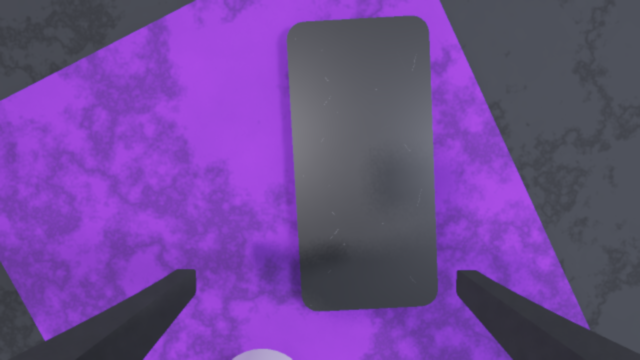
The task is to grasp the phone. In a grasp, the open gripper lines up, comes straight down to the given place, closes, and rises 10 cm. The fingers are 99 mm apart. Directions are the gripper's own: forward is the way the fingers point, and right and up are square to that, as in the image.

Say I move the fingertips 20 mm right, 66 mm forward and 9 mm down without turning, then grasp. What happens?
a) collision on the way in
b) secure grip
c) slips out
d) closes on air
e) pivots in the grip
d

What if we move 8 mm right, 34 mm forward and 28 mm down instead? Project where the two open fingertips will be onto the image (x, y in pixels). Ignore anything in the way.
[237, 312] and [444, 313]

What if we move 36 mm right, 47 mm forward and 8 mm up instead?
[298, 234] and [493, 234]

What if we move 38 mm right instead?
[296, 281] and [557, 282]
